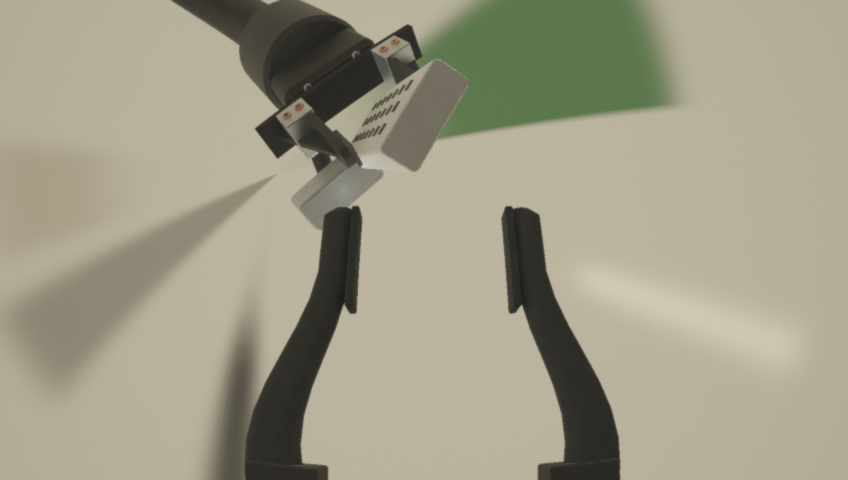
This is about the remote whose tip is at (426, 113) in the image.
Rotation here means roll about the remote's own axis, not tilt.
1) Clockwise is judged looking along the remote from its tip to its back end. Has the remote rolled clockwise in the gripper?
no
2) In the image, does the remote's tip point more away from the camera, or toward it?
toward
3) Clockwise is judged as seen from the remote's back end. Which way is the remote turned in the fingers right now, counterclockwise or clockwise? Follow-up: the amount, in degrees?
clockwise, 23°
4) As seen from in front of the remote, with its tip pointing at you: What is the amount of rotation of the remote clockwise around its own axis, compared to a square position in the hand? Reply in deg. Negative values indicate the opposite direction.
-23
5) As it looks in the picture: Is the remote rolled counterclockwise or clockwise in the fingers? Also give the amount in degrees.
counterclockwise, 23°
